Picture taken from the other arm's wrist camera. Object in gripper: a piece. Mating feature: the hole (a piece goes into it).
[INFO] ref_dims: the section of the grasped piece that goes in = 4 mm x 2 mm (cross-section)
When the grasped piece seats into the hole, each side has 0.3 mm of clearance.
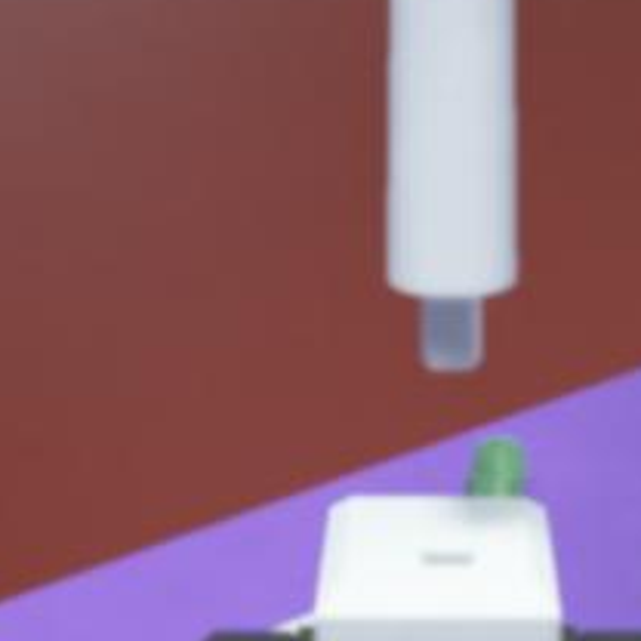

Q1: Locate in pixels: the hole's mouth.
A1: [447, 559]
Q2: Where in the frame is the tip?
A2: [451, 364]
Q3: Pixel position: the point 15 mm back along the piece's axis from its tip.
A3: [451, 149]
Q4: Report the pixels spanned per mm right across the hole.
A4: 13.4
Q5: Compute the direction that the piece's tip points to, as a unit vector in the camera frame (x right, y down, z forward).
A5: [0.00, 0.92, 0.38]
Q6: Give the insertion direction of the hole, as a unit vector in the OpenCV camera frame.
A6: [0.00, 0.93, 0.38]
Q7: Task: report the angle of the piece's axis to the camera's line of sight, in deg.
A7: 68 degrees
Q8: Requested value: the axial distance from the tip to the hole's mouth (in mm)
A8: 16.6 mm
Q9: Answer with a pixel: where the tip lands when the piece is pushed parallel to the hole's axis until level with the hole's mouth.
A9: [450, 576]
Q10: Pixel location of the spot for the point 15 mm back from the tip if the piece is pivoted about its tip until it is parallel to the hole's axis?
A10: [452, 148]
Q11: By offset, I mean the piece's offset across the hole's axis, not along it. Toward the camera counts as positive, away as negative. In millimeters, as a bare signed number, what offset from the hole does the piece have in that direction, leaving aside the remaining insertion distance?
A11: 2.6
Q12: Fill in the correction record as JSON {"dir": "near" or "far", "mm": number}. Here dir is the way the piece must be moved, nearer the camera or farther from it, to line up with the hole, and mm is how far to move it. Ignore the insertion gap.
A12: {"dir": "far", "mm": 2.6}
